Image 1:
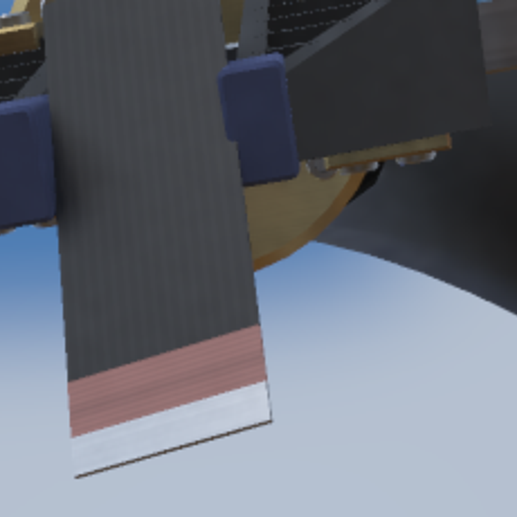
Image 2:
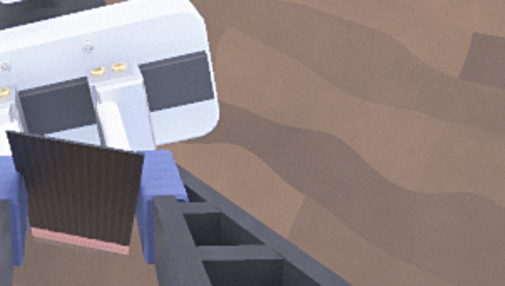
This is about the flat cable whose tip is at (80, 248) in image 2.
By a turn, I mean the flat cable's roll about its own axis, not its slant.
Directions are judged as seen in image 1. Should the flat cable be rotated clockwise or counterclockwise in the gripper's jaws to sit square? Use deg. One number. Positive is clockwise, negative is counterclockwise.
13

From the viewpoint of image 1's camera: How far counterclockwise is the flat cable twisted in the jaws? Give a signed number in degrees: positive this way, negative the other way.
13

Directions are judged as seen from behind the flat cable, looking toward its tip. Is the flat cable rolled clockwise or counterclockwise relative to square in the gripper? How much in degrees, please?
clockwise, 13°

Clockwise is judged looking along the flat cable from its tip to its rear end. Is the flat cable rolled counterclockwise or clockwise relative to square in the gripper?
counterclockwise
